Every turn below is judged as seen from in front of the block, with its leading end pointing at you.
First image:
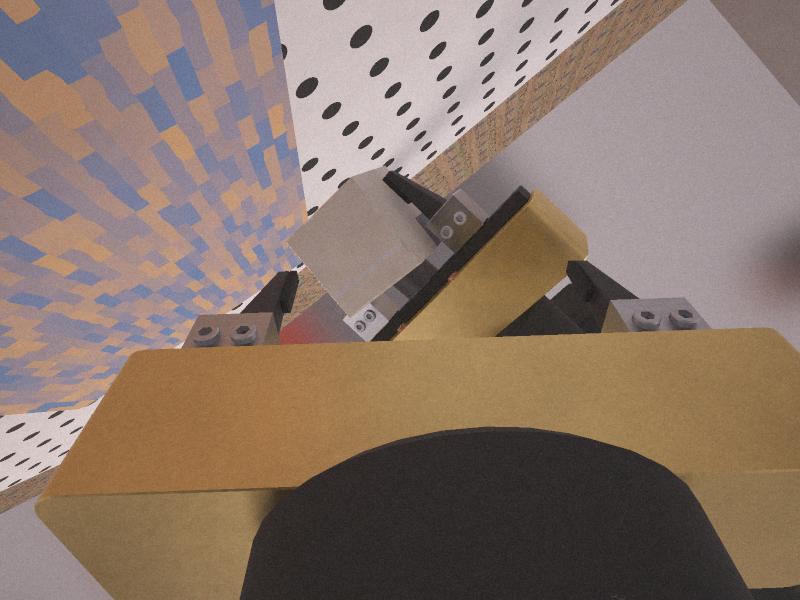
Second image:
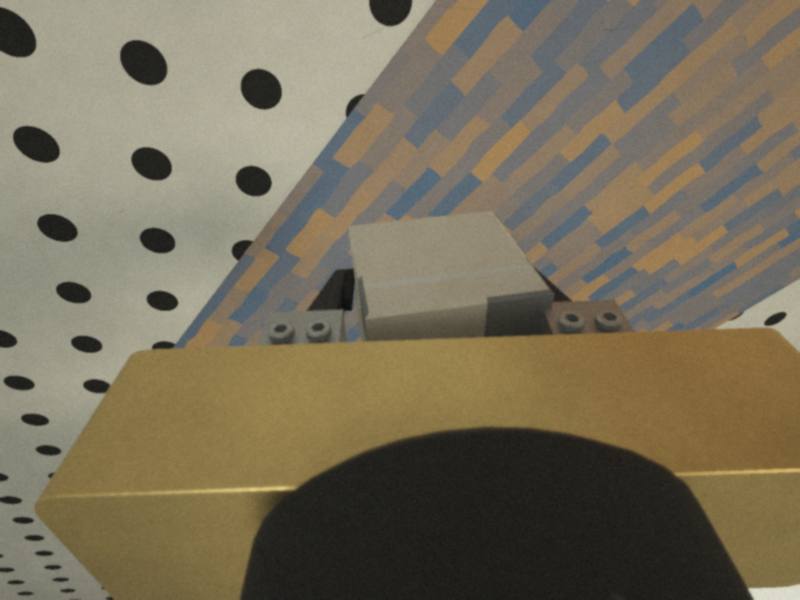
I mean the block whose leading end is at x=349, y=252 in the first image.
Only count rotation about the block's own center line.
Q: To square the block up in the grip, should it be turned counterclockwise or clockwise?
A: Counterclockwise
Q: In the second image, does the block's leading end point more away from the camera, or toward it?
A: Away
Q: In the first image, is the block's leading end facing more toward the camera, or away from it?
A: Toward
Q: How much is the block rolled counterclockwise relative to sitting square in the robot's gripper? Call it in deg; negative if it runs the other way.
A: -8.7
